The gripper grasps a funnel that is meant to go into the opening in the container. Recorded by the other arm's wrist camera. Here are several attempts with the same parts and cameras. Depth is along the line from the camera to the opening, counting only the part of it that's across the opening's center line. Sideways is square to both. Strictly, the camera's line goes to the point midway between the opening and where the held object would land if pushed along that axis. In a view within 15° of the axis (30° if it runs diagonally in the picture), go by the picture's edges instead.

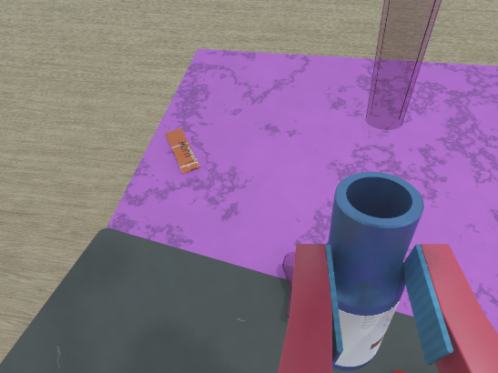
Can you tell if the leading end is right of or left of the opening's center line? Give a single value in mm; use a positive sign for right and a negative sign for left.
-3
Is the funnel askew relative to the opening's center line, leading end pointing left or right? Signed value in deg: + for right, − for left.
0
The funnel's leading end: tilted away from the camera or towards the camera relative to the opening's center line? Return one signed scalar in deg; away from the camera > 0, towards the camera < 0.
0
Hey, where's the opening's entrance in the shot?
(378, 196)
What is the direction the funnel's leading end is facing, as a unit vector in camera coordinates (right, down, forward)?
[0.02, 0.72, 0.70]

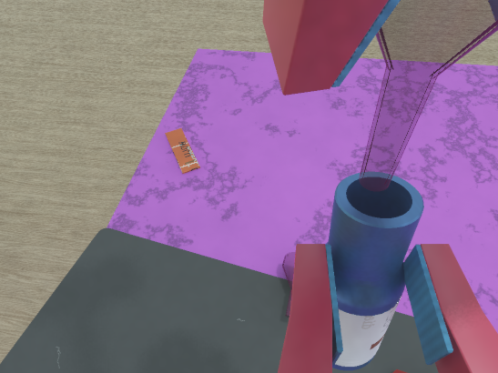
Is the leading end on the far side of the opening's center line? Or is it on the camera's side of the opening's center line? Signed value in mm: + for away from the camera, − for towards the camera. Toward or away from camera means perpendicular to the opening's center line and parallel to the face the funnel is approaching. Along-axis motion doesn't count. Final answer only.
2
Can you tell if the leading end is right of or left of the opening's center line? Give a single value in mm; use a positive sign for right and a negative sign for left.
-2
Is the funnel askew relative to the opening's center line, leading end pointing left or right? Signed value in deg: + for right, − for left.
-4
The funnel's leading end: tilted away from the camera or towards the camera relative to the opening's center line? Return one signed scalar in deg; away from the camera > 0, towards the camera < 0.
6
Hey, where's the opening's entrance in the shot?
(378, 196)
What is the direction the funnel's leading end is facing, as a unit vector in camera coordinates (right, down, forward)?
[-0.01, 0.63, 0.77]

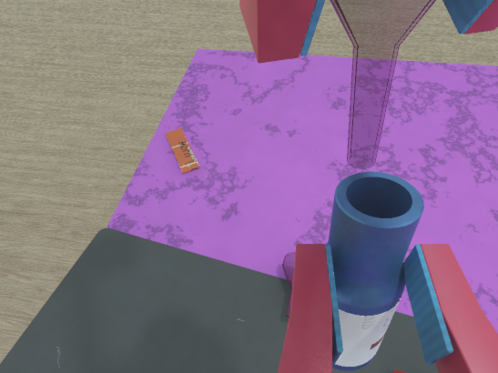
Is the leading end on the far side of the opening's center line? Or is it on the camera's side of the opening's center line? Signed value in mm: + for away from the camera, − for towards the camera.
9
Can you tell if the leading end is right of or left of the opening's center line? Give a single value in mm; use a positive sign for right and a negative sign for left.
-6
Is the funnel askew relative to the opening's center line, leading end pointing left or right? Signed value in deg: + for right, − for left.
3
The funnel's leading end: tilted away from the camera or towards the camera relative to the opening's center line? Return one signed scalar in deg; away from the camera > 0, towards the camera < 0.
0
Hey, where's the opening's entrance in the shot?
(378, 196)
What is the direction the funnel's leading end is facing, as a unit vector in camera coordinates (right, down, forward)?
[0.07, 0.73, 0.68]

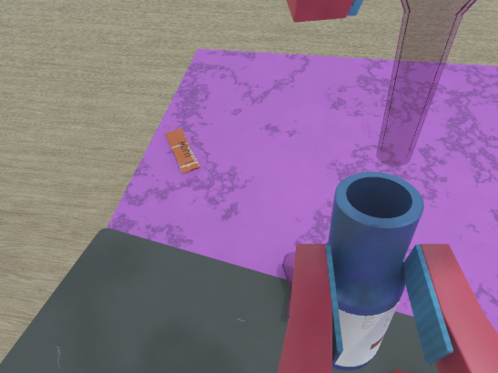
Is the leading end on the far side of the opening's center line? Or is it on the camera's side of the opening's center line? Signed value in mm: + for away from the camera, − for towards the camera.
1
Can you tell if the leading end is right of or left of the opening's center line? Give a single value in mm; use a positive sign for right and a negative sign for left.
1
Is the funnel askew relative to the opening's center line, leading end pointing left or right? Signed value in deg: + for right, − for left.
0
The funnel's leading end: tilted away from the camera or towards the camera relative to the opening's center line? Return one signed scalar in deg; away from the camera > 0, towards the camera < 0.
0
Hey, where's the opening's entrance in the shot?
(378, 196)
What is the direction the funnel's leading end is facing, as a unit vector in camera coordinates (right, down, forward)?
[0.02, 0.72, 0.70]

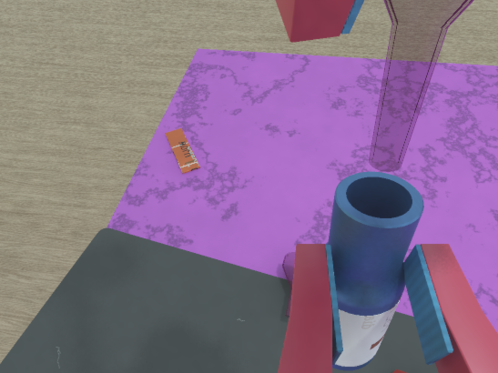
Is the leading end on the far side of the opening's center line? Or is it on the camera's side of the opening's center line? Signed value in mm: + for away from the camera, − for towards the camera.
2
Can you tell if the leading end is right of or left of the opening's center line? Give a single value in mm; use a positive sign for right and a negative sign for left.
-1
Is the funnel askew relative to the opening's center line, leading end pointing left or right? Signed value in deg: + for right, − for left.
0
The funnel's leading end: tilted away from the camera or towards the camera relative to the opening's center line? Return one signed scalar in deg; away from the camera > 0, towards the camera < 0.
0
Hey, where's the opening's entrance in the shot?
(378, 196)
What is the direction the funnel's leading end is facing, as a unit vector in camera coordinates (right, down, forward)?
[0.02, 0.73, 0.69]

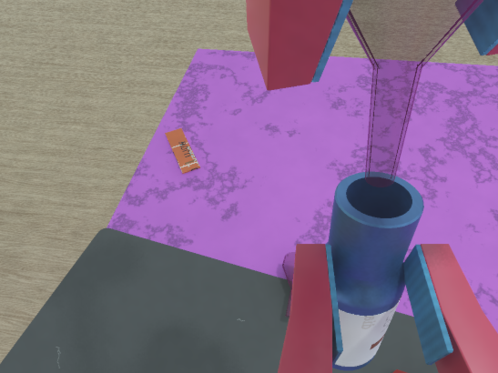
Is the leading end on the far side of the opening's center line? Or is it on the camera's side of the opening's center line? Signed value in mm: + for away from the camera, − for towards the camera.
6
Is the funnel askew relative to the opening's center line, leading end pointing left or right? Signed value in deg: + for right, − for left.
4
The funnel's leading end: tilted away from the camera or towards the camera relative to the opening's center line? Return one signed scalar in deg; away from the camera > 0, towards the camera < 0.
3
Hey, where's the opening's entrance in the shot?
(378, 196)
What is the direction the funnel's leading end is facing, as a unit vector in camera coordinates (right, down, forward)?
[0.11, 0.70, 0.71]

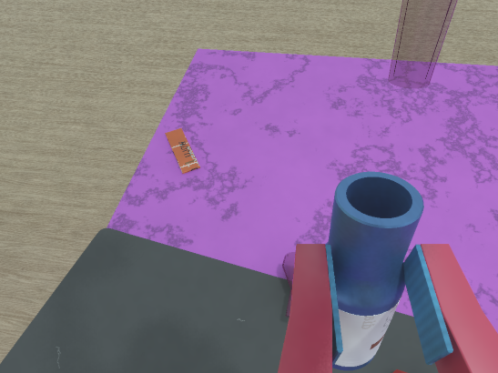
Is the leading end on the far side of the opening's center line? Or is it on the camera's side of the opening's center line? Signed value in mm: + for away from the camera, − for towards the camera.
0
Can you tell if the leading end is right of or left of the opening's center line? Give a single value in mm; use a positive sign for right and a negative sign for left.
0
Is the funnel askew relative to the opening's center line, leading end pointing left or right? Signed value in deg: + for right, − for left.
0
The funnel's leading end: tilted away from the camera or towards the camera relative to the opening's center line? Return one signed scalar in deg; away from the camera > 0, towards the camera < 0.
0
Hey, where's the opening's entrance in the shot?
(378, 196)
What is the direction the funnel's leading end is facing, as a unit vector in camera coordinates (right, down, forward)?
[0.02, 0.72, 0.69]

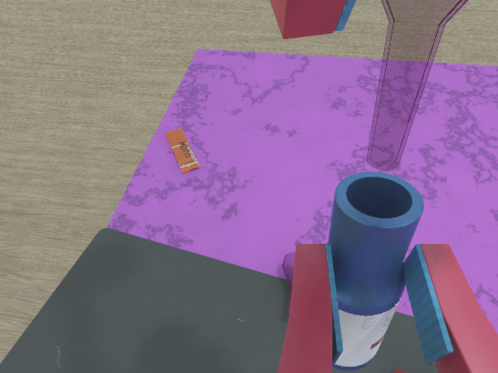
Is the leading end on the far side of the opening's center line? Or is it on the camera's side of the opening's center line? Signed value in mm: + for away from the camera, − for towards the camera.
1
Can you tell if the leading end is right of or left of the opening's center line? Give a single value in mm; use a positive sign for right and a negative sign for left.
-1
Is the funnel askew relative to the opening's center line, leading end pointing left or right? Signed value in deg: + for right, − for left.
0
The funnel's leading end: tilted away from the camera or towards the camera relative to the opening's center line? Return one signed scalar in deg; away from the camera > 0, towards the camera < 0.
0
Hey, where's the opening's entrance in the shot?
(378, 196)
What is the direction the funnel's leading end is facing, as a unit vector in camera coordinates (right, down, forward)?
[0.03, 0.72, 0.70]
